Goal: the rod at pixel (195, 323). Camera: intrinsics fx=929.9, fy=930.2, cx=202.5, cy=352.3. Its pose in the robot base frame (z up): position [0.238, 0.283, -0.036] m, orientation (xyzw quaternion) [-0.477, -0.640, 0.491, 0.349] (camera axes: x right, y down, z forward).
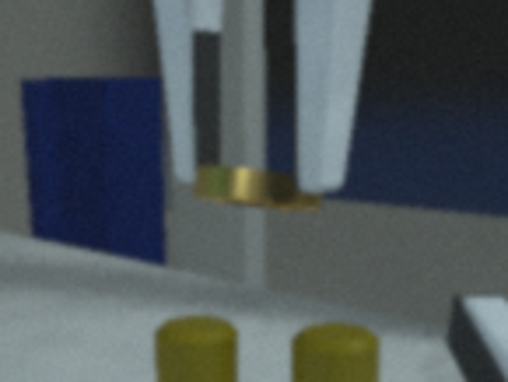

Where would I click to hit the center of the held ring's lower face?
(256, 204)
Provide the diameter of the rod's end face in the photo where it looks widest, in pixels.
66
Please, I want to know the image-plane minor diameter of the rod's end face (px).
16
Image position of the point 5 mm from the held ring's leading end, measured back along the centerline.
(258, 182)
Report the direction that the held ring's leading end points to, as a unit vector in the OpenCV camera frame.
[-0.11, 0.99, 0.12]
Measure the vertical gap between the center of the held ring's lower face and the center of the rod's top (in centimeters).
2.46
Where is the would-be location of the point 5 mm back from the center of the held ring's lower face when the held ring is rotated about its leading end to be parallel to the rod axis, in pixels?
(256, 182)
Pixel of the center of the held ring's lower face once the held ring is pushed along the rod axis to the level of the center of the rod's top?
(256, 312)
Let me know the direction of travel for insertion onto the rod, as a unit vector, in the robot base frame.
[0.00, 0.00, -1.00]
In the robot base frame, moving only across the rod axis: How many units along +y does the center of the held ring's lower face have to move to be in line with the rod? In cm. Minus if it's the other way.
-1.06
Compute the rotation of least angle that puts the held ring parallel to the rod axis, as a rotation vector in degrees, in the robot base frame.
[5, 11, 0]
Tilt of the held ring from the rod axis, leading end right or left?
left
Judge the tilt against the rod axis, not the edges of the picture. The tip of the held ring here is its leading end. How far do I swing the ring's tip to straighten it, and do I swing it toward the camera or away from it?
9°, away from the camera
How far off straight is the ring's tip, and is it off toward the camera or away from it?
9°, toward the camera
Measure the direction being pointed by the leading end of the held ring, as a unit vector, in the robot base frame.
[0.19, -0.08, -0.98]
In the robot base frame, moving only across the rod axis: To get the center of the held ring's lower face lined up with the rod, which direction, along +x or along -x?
+x
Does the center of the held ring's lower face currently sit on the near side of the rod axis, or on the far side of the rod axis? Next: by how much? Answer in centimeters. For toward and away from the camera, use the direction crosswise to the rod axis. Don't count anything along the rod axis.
Can't tell exactly from this view: somewhere between 0.60 cm to the far side and 2.00 cm to the far side. A closer look or another angle would help.
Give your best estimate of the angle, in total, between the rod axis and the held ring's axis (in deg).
12
